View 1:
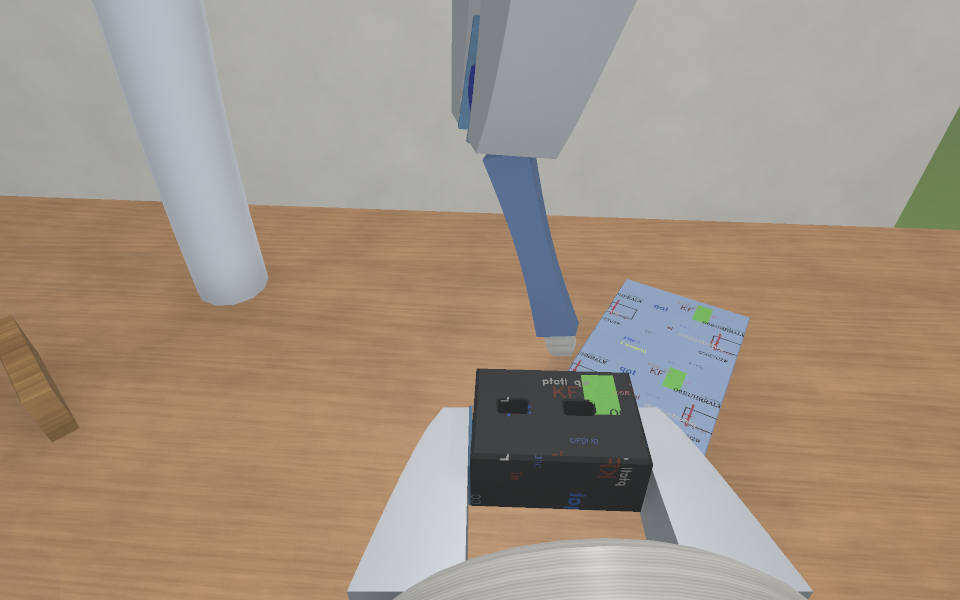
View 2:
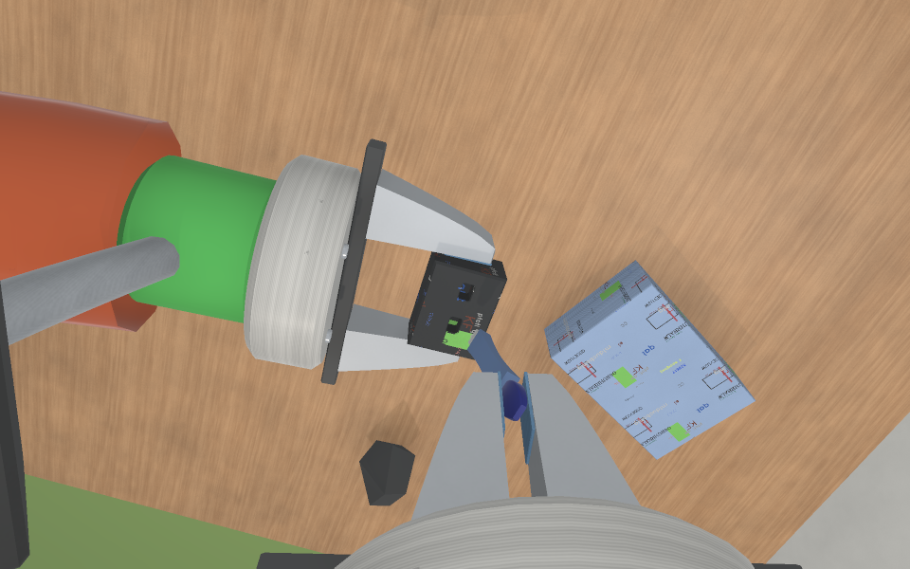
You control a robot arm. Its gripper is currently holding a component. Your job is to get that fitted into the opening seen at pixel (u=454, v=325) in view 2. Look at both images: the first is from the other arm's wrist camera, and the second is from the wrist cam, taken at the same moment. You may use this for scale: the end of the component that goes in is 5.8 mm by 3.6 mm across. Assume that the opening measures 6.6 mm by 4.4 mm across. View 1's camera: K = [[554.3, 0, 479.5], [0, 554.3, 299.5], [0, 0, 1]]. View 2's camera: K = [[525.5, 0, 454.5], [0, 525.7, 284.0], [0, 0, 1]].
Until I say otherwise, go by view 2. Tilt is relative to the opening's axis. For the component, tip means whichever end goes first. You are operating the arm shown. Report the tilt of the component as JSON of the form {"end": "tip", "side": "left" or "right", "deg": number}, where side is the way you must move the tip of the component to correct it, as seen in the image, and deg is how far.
{"end": "tip", "side": "right", "deg": 7}
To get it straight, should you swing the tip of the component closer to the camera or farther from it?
closer
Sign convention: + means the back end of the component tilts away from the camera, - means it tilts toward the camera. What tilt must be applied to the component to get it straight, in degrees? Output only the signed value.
+15
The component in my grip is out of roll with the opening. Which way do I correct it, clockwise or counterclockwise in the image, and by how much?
Counterclockwise, by 16°.
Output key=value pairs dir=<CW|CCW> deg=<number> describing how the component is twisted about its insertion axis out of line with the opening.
dir=CW deg=16
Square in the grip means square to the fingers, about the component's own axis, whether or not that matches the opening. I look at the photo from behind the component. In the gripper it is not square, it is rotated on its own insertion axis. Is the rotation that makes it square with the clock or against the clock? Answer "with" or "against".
against
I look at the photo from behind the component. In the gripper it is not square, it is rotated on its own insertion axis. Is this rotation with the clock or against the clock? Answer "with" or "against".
with
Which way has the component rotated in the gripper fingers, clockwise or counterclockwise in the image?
Clockwise
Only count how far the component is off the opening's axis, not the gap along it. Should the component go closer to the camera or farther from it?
Farther
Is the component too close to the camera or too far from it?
Too close
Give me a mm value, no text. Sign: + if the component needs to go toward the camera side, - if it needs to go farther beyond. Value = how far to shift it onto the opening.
-1
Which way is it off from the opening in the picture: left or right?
Right
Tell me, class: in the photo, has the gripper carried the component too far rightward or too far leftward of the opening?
It has carried it too far rightward.
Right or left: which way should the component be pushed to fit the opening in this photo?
It should be pushed to the left.
